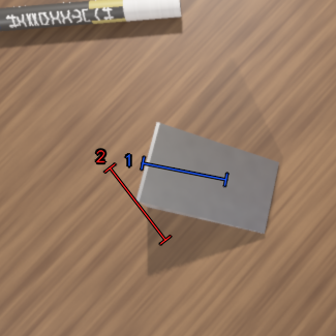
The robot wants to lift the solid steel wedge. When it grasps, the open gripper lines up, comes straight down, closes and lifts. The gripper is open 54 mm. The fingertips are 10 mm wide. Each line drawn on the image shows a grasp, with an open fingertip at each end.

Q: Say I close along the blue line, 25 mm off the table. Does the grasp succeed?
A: No
